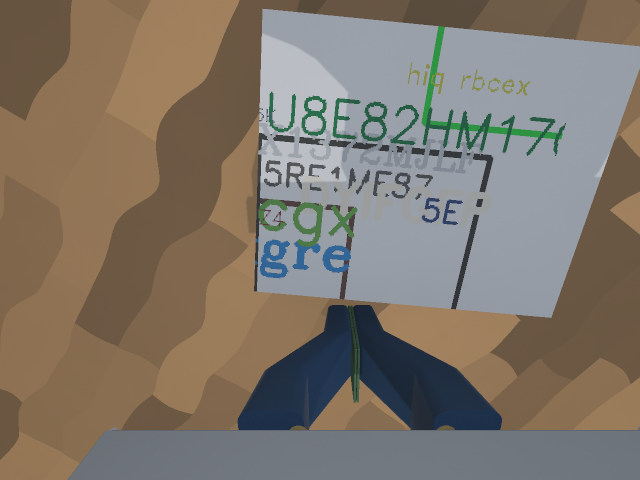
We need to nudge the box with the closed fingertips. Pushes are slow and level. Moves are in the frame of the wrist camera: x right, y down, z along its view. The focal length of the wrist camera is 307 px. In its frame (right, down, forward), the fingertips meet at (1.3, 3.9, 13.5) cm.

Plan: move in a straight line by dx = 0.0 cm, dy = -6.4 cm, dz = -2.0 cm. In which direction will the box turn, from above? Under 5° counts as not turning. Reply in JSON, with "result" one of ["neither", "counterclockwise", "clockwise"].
{"result": "clockwise"}
